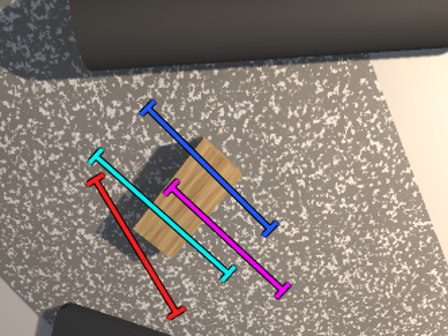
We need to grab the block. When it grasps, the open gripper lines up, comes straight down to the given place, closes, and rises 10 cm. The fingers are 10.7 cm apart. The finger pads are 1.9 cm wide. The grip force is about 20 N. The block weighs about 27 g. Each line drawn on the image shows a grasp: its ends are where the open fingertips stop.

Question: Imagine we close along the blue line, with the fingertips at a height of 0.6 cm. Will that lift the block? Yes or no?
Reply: Yes
